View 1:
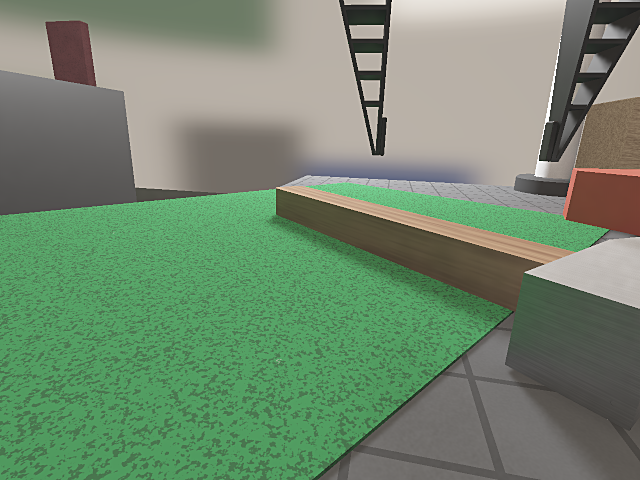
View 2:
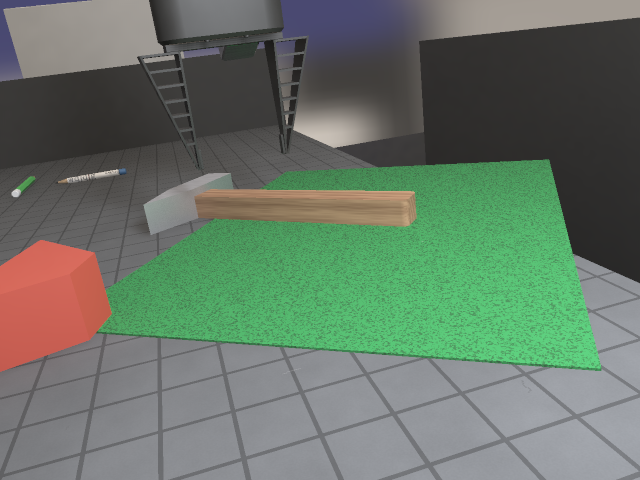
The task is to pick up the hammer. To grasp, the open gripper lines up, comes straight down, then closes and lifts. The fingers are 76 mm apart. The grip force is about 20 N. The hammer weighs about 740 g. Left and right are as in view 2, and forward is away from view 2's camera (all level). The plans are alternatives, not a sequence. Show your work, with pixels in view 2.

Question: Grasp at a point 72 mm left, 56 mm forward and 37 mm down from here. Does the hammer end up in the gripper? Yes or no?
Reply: Open fingertips: (153, 200) and (225, 185)
Their height above the table: 20 mm
Way in: a finger hits the hammer at (223, 176).
Answer: No

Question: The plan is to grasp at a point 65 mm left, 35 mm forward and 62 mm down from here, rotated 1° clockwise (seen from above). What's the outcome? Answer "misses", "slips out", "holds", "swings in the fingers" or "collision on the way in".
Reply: Open fingertips: (160, 228) and (232, 212)
Their height above the table: -5 mm
Way in: a finger hits the table at (231, 207).
Answer: collision on the way in

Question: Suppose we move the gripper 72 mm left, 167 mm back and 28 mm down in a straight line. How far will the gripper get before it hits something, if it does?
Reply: Path of the gripper's tip: (243, 161) to (111, 264)
Height above the table: 57 mm to 29 mm
After 154 mm, a finger hits the trapezoidal block at (66, 246).
Answer: About 154 mm
